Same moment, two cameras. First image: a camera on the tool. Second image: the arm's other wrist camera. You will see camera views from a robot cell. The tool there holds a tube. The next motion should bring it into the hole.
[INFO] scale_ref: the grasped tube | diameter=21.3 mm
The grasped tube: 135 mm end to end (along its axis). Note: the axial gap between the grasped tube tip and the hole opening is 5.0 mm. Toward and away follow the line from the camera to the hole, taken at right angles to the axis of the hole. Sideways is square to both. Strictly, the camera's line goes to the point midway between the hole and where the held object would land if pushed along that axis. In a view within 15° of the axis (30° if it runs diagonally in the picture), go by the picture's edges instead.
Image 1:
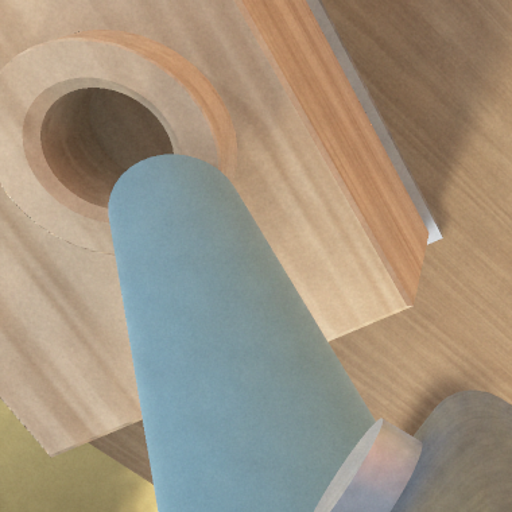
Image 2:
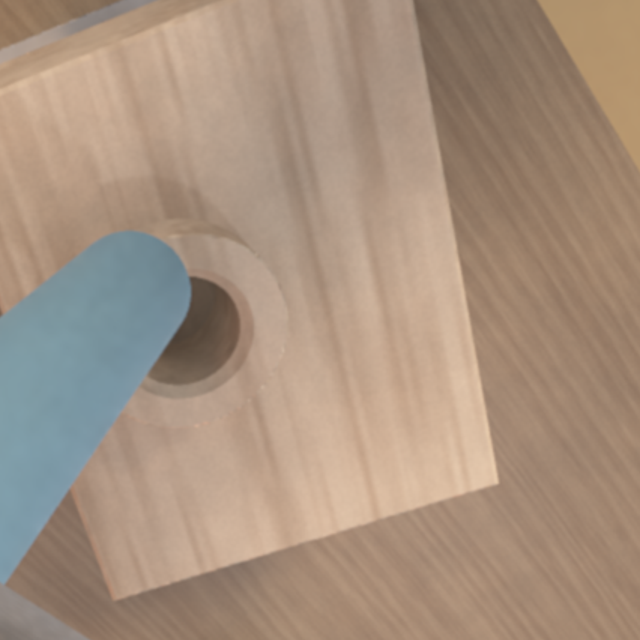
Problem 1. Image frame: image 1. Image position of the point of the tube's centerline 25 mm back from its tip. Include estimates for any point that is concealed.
(194, 258)

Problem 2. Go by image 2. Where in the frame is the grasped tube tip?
(129, 290)

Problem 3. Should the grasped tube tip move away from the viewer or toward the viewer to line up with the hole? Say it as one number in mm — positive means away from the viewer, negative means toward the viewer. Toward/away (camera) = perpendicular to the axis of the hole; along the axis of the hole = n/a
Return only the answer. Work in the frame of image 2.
14.5

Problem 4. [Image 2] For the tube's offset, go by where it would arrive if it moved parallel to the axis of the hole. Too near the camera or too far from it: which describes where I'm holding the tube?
Too near the camera.

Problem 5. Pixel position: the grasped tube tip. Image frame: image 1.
(178, 214)

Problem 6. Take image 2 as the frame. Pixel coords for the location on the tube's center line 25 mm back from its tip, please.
(91, 332)

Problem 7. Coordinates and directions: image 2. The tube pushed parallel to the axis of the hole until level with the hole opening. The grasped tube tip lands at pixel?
(126, 282)

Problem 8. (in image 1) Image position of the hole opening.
(104, 153)

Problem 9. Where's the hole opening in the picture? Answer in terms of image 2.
(184, 335)

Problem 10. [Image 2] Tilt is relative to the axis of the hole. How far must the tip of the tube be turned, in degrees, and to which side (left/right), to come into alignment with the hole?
18 degrees, left

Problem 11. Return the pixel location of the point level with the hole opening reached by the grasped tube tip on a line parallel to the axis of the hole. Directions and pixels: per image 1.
(186, 206)

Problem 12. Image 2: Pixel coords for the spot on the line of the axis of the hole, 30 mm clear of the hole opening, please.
(220, 399)

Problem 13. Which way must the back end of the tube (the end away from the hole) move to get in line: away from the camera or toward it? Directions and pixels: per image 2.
Away from the camera

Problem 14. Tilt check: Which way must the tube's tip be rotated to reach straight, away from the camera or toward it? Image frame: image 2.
The tip must be rotated 12° toward the camera.

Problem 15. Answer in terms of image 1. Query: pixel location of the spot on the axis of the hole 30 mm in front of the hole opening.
(25, 201)
